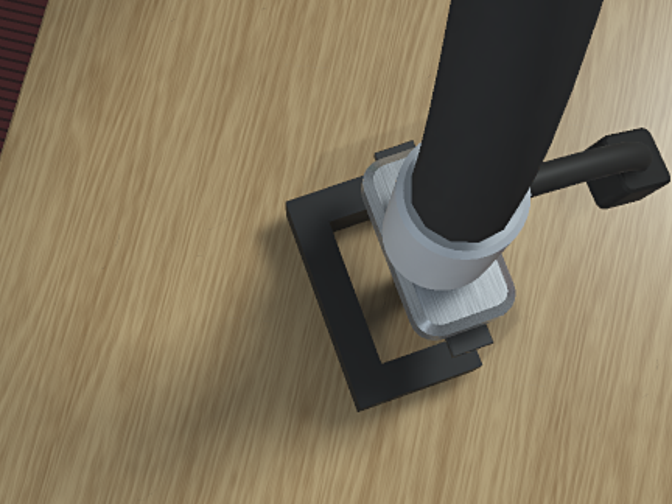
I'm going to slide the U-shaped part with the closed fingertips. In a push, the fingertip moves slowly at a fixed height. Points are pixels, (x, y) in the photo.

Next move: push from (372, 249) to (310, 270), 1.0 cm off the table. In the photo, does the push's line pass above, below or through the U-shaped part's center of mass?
Above it

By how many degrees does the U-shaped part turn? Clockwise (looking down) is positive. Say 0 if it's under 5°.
-14
